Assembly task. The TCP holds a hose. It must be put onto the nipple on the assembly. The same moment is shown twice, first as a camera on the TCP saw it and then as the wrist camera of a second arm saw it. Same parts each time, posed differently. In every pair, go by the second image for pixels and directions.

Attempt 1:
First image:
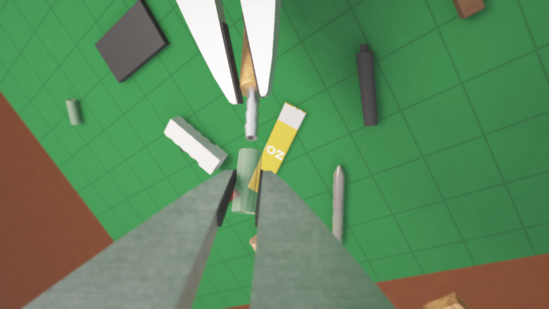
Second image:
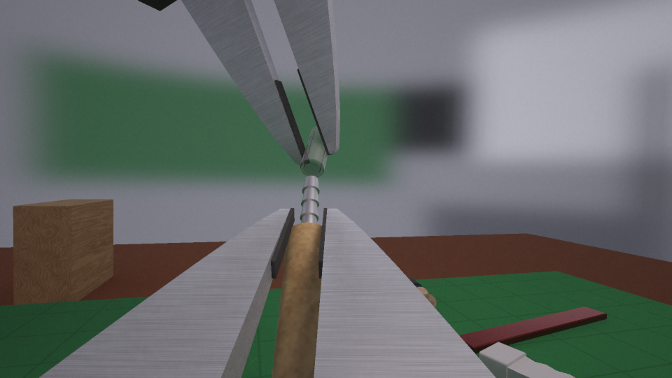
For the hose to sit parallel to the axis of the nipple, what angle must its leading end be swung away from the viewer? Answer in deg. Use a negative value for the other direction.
4
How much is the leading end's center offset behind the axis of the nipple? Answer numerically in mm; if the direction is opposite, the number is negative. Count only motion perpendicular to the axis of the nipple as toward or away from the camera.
0.0
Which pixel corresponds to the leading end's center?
(312, 168)
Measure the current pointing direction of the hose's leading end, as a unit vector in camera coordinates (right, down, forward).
[-0.12, 0.66, -0.74]

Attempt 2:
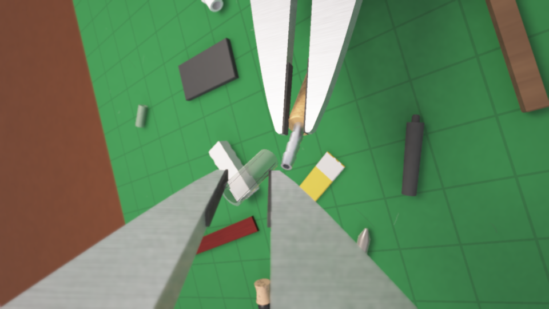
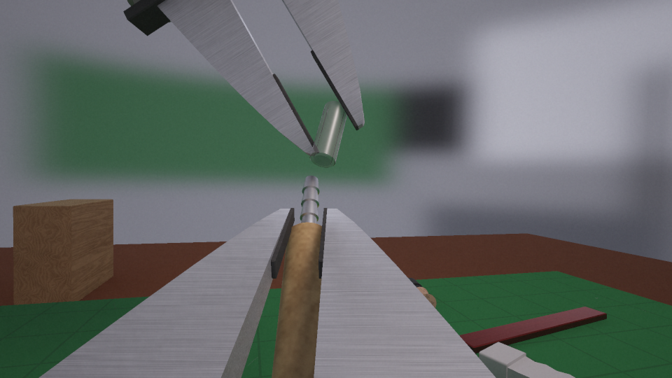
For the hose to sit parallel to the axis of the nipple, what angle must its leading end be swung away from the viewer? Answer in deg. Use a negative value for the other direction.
-16
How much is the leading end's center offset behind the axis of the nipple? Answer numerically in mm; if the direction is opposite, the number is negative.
-8.9
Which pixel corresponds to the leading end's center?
(322, 160)
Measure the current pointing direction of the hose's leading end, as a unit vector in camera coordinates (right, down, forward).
[-0.20, 0.86, -0.46]

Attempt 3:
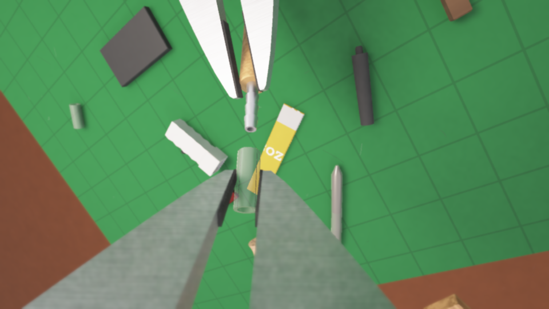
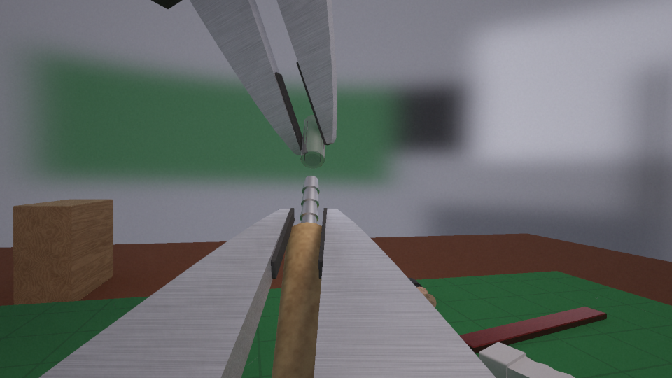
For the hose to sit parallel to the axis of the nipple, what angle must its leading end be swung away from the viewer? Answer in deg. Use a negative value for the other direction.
0
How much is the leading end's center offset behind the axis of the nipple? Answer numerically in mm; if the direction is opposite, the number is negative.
0.0
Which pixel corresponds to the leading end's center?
(312, 160)
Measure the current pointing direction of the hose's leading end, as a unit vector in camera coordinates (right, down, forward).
[0.01, 0.72, -0.69]

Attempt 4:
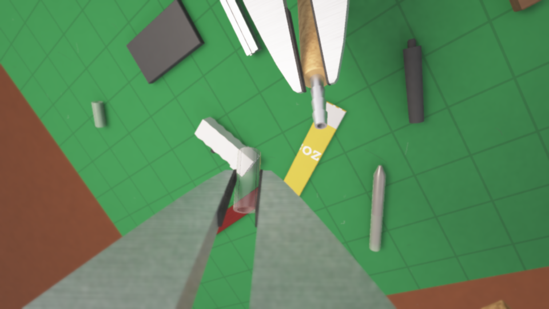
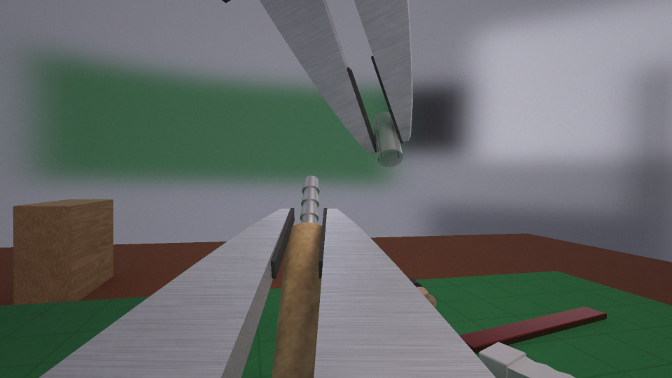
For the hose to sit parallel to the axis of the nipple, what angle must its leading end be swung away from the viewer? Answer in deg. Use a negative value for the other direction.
0
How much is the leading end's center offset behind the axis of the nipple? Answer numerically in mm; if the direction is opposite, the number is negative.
-1.8
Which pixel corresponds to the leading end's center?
(390, 158)
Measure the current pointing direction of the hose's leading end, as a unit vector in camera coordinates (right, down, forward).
[0.01, 0.72, -0.69]
